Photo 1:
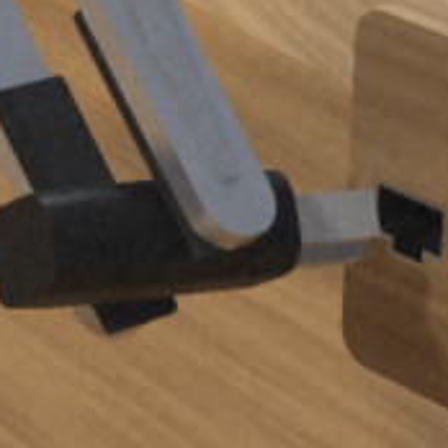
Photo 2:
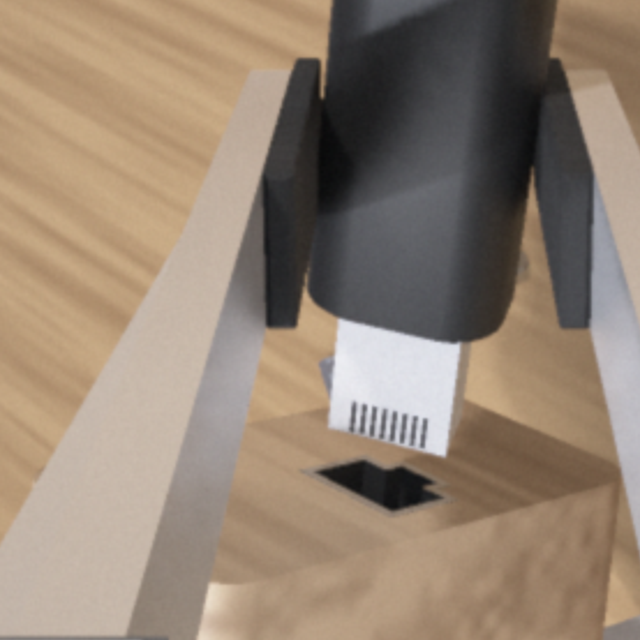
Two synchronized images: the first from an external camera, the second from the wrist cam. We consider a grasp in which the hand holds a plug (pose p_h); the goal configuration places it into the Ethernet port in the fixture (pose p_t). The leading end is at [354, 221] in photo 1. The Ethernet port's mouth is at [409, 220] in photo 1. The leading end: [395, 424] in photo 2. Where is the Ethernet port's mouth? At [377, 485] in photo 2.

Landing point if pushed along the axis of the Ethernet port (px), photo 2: [388, 499]
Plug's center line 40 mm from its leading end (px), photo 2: [439, 52]
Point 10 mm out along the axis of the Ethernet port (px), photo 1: [359, 245]
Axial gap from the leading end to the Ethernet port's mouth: 7.7 mm

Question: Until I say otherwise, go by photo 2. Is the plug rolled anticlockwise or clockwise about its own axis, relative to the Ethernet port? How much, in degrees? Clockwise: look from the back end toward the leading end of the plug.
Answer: Anticlockwise, 34 degrees
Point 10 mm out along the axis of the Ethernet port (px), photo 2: [386, 389]
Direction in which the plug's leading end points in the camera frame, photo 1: [0.90, -0.14, 0.42]
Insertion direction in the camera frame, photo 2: [-0.09, 0.98, 0.18]

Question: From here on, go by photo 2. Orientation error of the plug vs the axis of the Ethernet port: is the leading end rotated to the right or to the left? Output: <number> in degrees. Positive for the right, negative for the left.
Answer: -1

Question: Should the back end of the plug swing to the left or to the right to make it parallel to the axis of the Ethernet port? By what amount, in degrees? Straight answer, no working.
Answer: Left, 1 degree
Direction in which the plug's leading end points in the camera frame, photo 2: [-0.10, 0.88, 0.46]

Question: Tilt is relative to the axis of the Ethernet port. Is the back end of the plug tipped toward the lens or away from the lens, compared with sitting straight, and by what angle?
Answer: Toward the lens, 17°

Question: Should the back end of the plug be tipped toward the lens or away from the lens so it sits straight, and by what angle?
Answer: Away from the lens, 17°
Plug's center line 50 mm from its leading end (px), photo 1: [39, 249]
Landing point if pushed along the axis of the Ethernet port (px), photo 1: [392, 202]

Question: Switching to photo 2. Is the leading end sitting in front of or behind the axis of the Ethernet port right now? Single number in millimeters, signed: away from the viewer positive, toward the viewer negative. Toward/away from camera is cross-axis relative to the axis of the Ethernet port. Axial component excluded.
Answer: -3.5

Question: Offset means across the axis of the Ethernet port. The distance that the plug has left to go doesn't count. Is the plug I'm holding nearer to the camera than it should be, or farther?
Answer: It's nearer than it should be.
